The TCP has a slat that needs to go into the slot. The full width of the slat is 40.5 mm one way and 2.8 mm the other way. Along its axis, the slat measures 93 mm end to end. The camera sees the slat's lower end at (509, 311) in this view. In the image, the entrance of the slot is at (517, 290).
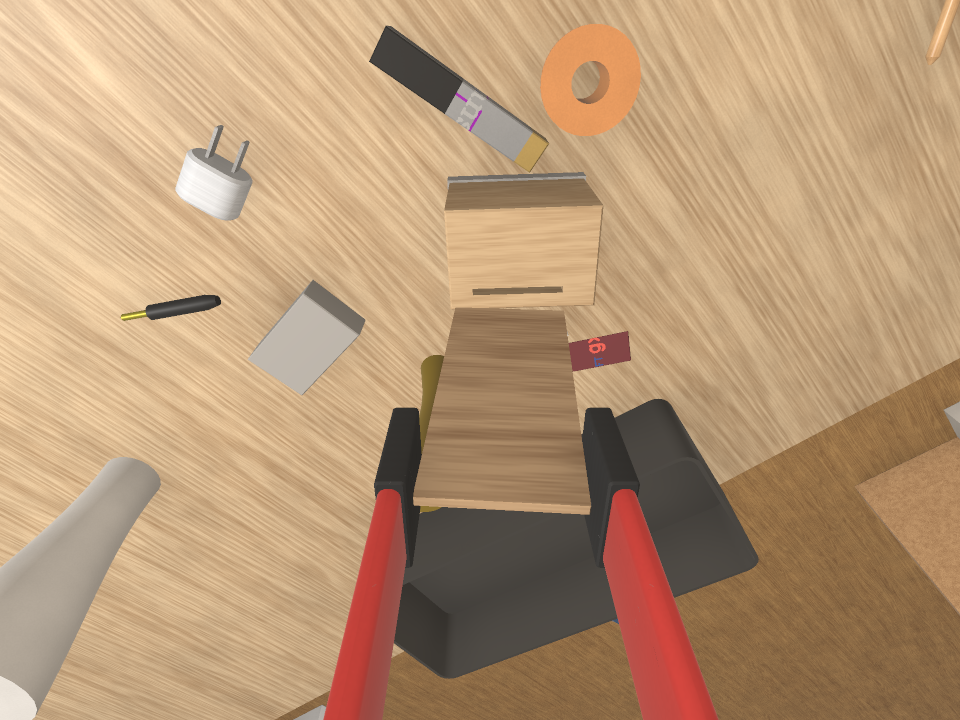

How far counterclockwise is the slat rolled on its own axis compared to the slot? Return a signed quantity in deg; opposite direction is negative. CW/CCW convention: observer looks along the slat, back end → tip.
-2
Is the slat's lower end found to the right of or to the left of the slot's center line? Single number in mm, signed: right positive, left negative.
-4.6
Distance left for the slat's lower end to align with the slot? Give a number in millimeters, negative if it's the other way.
-4.6
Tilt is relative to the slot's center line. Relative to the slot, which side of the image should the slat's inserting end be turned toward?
Left
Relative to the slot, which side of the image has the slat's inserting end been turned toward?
Right
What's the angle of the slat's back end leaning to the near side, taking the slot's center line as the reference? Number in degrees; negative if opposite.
-1
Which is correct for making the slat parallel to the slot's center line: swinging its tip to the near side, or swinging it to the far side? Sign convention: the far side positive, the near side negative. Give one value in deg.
1
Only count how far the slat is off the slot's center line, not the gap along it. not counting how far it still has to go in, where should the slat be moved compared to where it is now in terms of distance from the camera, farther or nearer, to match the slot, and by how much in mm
farther, 11.0 mm
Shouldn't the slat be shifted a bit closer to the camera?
No
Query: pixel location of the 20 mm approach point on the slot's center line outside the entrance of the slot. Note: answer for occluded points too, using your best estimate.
(520, 310)
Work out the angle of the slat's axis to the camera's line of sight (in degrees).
28
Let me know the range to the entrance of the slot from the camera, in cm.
24.0 cm
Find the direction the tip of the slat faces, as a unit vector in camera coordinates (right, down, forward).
[0.07, -0.55, 0.83]
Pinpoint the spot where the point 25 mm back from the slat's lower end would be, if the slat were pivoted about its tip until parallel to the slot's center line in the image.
(513, 345)
